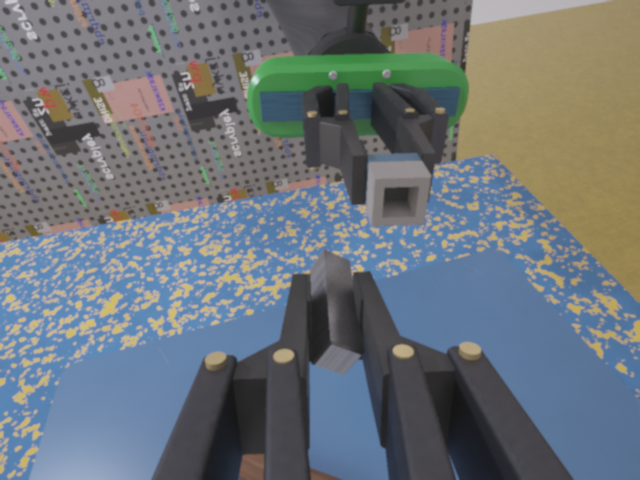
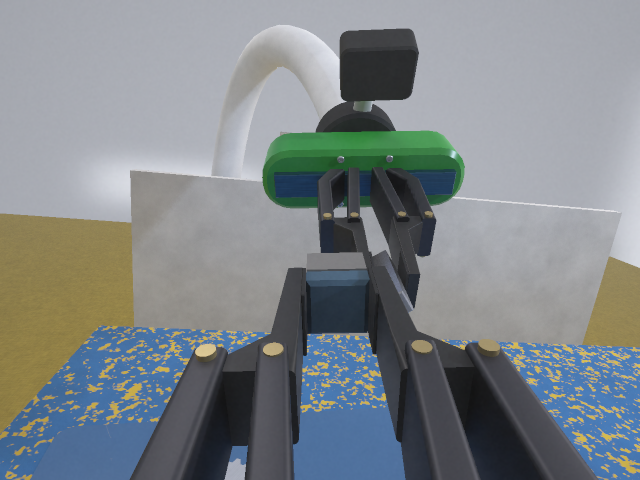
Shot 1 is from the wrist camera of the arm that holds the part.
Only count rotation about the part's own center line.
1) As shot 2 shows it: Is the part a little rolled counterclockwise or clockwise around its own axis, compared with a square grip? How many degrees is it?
30 degrees counterclockwise
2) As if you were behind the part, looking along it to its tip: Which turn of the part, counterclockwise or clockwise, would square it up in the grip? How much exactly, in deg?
30 degrees counterclockwise
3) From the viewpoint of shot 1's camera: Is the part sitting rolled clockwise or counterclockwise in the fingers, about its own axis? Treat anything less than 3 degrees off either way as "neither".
Clockwise
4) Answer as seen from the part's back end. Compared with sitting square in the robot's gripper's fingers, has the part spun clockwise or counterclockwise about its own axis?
Clockwise
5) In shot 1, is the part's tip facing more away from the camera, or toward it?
Away
